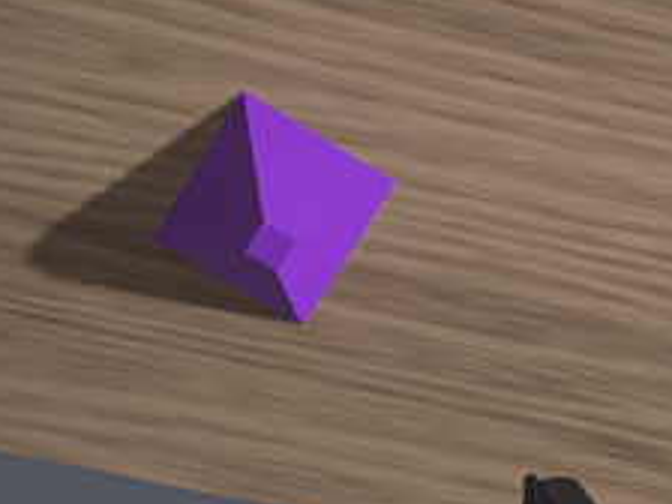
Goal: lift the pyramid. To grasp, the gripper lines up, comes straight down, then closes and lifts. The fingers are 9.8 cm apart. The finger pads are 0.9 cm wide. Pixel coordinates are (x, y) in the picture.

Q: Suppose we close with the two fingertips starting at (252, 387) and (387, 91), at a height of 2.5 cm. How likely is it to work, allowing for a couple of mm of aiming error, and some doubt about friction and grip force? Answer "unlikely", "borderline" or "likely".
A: borderline
